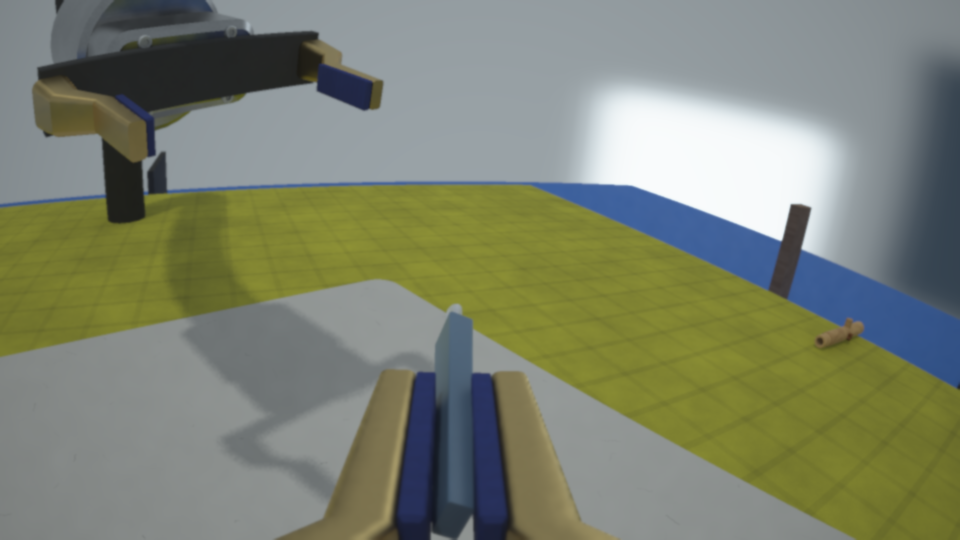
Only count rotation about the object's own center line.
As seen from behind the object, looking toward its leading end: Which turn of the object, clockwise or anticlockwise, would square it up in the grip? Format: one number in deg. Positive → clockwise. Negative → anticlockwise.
-22

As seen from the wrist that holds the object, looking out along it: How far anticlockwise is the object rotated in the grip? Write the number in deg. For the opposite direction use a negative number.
-22

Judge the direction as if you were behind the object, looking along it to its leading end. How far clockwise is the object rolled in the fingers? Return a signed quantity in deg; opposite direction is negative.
22

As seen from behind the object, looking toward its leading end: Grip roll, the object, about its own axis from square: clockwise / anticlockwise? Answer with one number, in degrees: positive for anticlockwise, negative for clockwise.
-22
